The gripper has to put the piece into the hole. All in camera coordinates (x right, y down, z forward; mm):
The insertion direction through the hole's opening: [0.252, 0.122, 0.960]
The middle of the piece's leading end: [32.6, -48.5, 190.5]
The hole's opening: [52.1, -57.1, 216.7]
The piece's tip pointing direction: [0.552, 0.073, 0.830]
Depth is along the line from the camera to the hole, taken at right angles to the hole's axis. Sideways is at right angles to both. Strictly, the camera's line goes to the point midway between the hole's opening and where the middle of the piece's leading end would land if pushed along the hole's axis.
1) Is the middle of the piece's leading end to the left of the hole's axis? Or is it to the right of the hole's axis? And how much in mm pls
left, 14 mm
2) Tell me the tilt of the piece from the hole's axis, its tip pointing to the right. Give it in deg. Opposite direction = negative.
19.1
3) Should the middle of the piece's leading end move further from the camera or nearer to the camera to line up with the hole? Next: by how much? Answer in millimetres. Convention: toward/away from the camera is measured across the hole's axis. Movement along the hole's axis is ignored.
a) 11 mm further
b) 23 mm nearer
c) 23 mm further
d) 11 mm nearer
a
